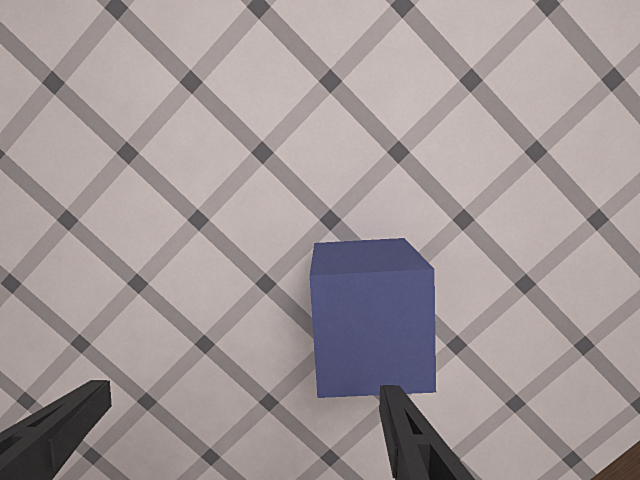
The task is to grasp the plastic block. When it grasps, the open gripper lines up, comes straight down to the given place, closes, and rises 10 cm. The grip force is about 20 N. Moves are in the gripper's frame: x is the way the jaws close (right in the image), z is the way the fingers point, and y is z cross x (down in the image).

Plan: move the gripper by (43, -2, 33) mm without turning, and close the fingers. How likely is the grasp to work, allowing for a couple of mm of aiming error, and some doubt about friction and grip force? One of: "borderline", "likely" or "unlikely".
unlikely
